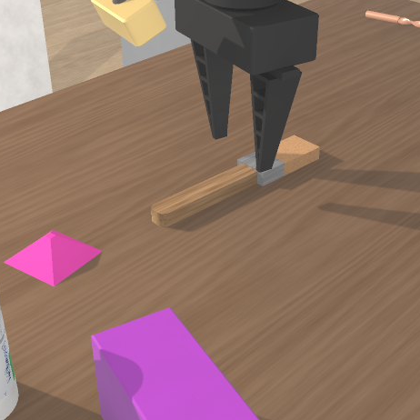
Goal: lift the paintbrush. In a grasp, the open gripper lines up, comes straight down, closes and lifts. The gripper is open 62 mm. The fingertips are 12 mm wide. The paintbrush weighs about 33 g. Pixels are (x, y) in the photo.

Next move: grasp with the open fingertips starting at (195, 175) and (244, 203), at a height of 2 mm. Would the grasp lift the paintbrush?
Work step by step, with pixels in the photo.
Way in: clear.
The fingers overlap it by 10 mm from their tips.
Width at the pads: 17 mm
Once gripped, the pads press on it head-on.
Weight: about 33 g
Center of mass: (245, 175), 28 mm horizontally from the middle of where it's gripped
The pads can hold that.
Answer: Yes
